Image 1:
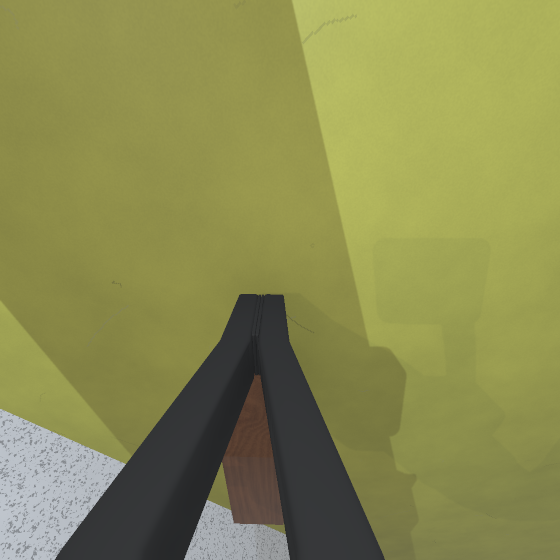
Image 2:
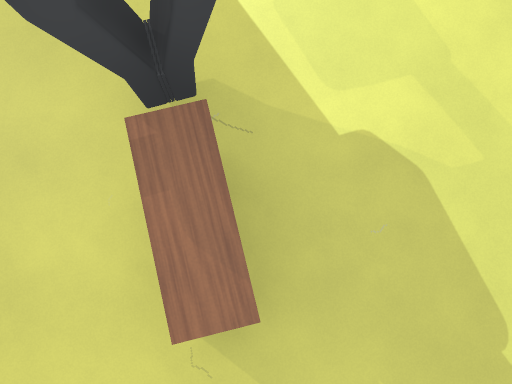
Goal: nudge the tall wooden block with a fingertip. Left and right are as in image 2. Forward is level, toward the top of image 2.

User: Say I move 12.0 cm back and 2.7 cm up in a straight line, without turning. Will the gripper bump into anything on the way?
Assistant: Yes
